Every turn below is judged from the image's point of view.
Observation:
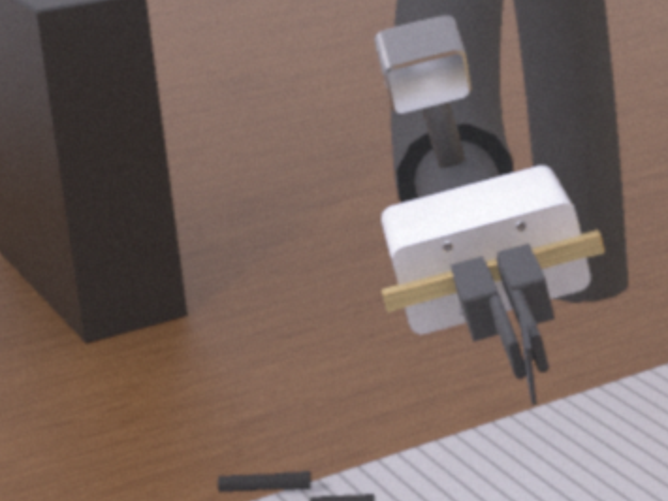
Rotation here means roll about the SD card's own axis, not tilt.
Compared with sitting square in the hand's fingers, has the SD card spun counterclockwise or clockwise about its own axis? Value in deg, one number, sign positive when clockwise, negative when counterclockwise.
7
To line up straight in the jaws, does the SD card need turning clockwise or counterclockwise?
counterclockwise
